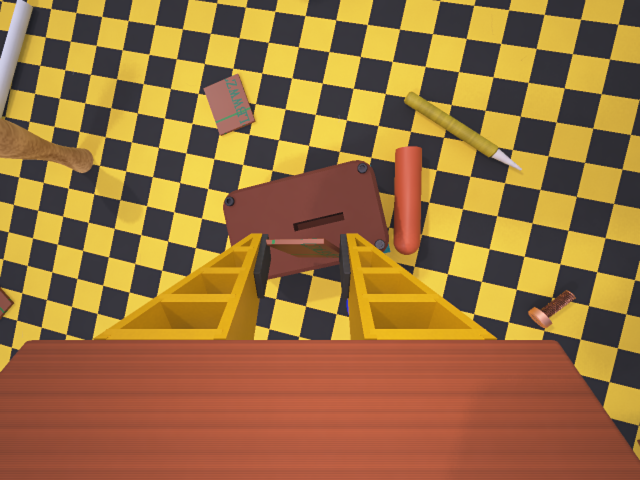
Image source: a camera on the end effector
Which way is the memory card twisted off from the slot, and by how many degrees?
Clockwise, 13°
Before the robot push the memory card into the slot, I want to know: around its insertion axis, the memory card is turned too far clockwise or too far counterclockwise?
Too far clockwise
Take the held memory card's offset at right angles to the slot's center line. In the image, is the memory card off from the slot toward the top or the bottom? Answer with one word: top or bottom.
bottom
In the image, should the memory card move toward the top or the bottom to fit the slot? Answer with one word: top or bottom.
top
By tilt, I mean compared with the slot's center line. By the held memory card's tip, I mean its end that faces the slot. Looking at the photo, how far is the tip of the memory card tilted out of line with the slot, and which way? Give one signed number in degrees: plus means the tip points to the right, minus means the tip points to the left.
14°
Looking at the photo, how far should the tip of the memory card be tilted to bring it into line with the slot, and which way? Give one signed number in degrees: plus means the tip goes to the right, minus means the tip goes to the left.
-14°
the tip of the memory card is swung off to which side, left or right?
right
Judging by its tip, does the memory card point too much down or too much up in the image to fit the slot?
down
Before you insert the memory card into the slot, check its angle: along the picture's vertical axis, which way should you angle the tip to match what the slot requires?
Up
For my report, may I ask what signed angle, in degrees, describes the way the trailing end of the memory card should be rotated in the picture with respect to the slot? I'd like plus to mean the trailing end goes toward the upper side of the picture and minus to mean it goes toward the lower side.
-13°
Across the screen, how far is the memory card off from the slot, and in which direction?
3.3 mm to the right
